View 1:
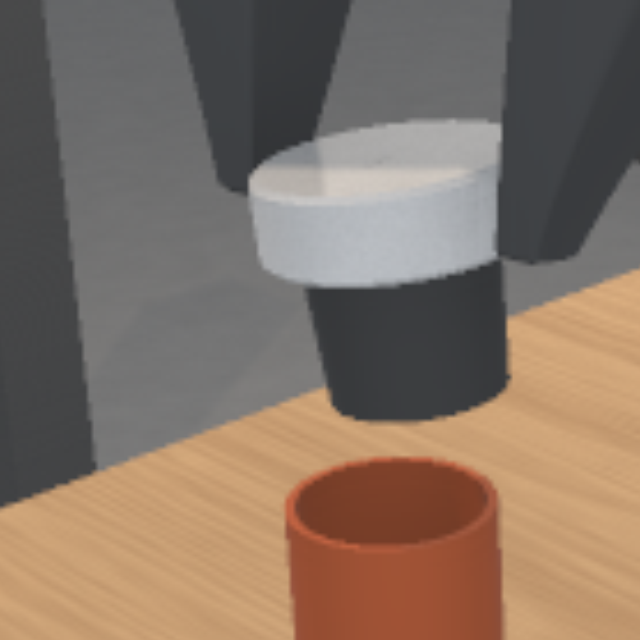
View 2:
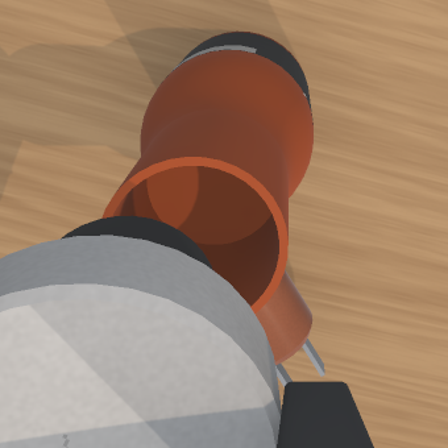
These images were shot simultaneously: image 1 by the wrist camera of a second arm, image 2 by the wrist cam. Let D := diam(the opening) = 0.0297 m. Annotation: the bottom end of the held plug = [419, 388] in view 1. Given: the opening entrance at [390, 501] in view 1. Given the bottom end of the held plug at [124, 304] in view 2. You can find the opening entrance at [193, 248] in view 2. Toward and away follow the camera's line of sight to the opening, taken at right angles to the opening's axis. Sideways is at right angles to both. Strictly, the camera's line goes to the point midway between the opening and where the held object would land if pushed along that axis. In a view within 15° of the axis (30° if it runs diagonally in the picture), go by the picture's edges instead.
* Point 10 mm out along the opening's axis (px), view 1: [387, 442]
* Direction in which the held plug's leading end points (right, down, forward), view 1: [0.15, 0.94, 0.30]
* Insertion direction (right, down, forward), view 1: [0.07, 0.93, 0.35]
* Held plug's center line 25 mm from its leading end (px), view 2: [92, 417]
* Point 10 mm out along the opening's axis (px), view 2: [185, 274]
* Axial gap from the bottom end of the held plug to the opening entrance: 20.6 mm
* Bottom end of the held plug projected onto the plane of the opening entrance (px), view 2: [152, 244]
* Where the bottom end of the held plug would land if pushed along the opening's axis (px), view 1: [426, 513]
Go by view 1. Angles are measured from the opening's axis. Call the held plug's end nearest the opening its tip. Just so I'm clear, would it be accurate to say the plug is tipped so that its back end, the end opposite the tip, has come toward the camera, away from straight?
No
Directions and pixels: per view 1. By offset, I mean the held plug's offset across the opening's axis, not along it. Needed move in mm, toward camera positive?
-4.7 mm
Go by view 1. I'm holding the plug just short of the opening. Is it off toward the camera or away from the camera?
It's off toward the camera.
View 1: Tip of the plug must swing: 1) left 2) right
1
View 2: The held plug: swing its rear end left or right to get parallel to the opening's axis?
Left
